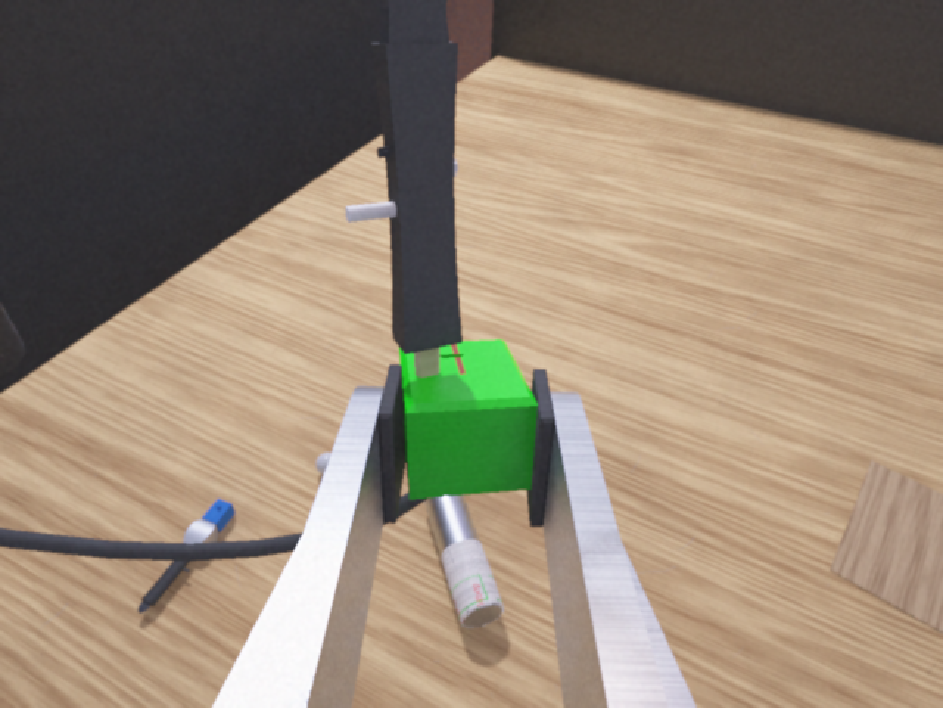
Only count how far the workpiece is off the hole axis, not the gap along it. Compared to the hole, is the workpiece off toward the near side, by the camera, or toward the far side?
Toward the near side, 7.7 mm.

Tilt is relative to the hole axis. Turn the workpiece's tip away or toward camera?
toward

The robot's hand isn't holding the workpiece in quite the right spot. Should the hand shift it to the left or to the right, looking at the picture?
It should shift it to the right.

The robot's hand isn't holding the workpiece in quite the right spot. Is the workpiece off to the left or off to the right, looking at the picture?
It's off to the left.

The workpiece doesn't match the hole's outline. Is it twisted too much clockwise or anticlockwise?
anticlockwise

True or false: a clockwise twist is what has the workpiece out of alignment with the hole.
False
